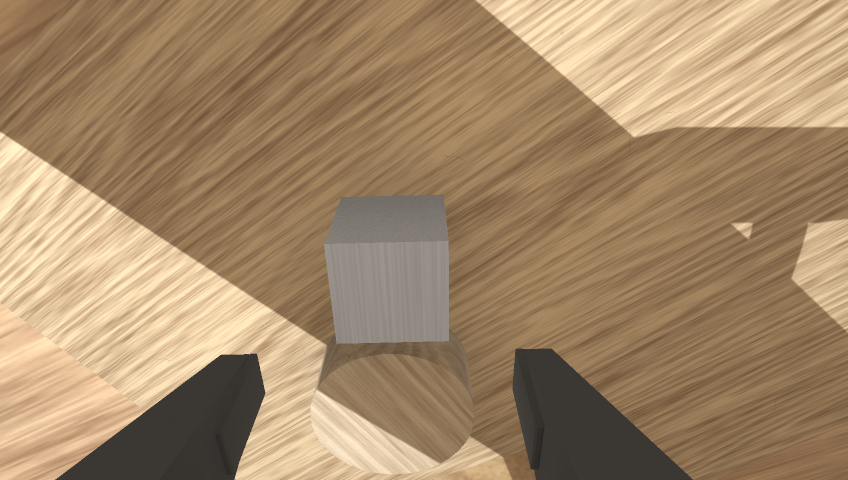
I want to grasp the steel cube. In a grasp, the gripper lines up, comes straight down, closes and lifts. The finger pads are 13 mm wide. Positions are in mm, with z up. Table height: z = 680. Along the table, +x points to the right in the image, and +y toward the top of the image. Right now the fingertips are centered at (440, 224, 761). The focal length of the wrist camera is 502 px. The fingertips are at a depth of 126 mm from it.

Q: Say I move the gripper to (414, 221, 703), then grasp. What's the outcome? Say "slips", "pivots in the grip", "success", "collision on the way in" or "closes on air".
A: collision on the way in
